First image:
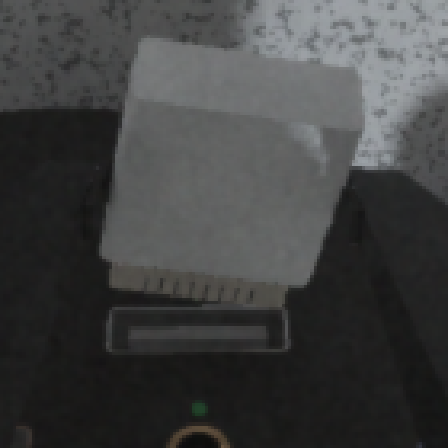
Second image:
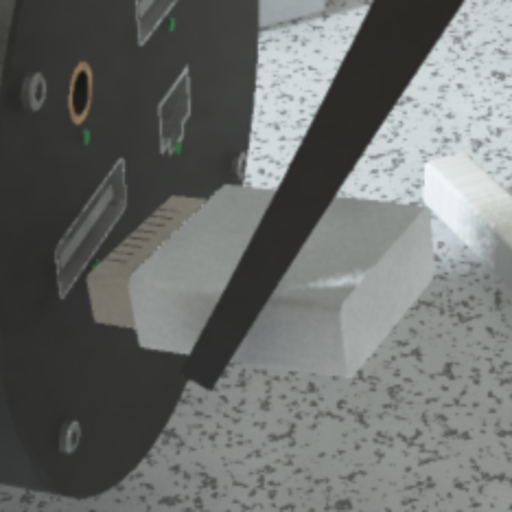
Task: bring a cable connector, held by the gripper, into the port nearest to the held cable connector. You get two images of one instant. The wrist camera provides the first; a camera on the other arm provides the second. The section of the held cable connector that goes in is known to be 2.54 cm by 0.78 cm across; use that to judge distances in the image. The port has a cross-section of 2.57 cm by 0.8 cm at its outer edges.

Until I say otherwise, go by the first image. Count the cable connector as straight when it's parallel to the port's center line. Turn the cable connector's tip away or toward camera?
toward
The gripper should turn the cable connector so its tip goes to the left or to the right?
So the tip goes to the right.
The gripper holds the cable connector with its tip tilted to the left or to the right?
The tip is tilted to the left.
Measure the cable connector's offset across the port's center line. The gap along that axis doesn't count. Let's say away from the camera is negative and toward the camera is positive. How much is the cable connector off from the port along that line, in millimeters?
-4.3 mm
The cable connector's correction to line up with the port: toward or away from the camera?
Toward
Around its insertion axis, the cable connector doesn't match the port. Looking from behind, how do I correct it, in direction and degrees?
Counter-clockwise by 2°
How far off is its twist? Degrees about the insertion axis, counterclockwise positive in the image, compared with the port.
-2
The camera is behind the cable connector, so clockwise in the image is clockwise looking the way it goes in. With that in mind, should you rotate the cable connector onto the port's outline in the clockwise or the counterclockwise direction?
Rotate it in the counterclockwise direction.
